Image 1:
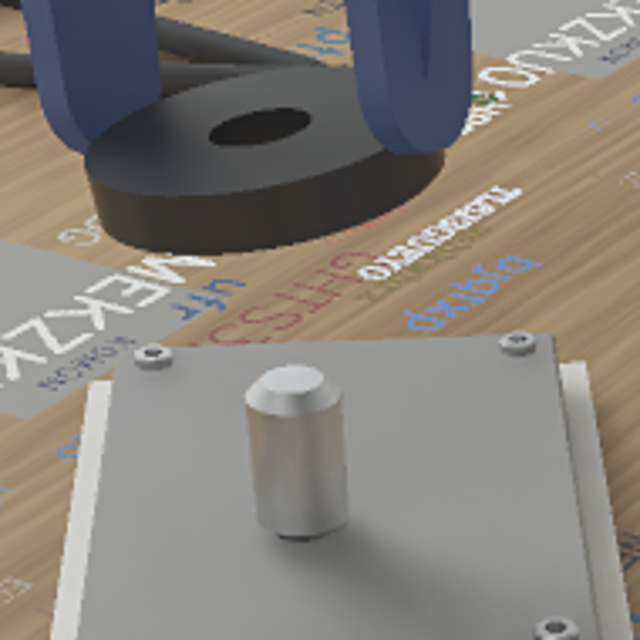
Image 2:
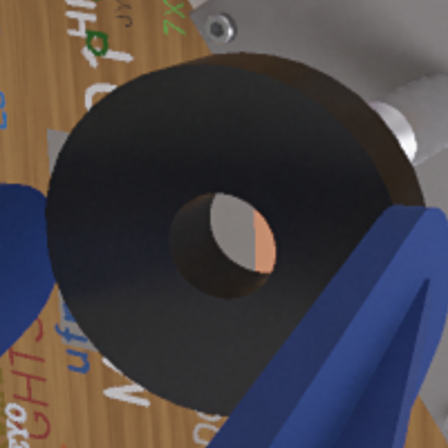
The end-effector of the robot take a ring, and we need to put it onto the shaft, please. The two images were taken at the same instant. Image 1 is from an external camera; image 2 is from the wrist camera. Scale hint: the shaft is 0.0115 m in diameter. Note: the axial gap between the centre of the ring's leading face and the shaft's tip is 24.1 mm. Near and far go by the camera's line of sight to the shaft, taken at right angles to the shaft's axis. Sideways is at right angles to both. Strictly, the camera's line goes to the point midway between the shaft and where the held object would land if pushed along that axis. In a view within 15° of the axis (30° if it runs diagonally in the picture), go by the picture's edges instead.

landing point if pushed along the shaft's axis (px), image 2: (380, 157)
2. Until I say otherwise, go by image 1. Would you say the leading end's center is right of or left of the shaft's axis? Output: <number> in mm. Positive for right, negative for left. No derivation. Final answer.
-0.4
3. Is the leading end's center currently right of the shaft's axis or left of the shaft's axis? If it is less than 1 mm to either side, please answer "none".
none
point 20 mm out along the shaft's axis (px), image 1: (280, 226)
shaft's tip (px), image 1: (292, 379)
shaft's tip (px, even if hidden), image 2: (370, 144)
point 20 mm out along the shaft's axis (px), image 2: (272, 195)
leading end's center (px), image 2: (260, 223)
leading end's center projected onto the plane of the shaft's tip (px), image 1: (288, 371)
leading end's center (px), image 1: (274, 186)
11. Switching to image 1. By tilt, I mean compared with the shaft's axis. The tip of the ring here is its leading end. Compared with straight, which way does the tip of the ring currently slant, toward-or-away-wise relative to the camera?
Toward the camera
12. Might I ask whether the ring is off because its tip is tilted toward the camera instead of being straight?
Yes
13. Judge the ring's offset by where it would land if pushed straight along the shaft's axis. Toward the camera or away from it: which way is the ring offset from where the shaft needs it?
Away
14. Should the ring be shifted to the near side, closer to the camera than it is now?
Yes
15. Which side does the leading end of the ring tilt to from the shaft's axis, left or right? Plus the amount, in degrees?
right, 8°
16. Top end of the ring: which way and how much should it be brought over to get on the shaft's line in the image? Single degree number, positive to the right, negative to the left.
8°
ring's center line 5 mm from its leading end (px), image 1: (264, 146)
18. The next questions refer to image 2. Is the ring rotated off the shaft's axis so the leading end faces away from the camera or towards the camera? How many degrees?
away, 9°
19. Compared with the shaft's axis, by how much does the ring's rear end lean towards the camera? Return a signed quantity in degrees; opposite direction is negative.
9
